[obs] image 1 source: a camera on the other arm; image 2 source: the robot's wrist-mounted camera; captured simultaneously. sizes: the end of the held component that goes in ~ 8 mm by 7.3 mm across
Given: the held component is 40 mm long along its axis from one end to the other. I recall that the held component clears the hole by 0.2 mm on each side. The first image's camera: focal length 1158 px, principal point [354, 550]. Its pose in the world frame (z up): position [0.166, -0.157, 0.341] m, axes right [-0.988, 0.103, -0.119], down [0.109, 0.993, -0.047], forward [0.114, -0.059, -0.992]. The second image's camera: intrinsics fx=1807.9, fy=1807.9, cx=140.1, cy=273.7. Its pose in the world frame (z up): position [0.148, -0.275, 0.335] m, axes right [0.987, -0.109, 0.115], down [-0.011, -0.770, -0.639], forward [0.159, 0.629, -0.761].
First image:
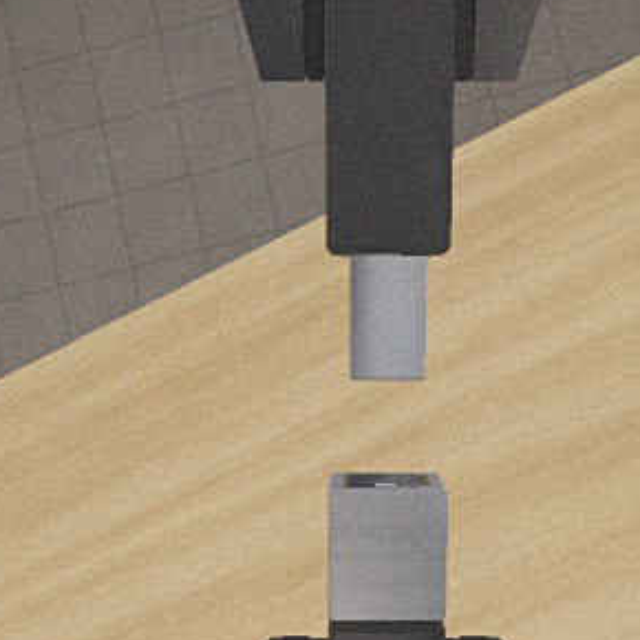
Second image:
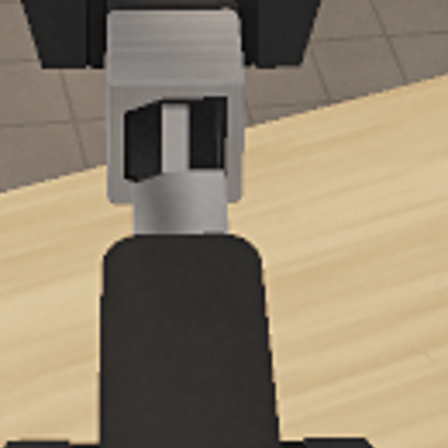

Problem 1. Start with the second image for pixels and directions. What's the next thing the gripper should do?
It's lined up and straight, so guide it straight in.
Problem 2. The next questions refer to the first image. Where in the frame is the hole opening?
[386, 480]
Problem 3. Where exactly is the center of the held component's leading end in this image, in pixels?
[386, 378]
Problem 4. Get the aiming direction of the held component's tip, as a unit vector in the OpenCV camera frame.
[0.00, 0.98, 0.21]
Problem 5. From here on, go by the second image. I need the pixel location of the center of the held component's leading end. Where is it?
[177, 211]
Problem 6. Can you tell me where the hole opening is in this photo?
[175, 145]
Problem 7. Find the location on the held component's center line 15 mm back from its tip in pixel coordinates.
[182, 323]
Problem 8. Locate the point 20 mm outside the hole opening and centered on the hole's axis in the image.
[180, 282]
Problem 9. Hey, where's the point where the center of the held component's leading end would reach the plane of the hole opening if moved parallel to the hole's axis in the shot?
[175, 145]
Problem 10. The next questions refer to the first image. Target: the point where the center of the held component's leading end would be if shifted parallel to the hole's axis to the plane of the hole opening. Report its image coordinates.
[386, 480]
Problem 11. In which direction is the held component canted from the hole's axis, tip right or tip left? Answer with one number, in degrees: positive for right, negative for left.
0
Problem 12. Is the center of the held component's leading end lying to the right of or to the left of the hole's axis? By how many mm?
0 mm
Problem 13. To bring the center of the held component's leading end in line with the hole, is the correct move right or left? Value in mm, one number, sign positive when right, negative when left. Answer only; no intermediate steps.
0
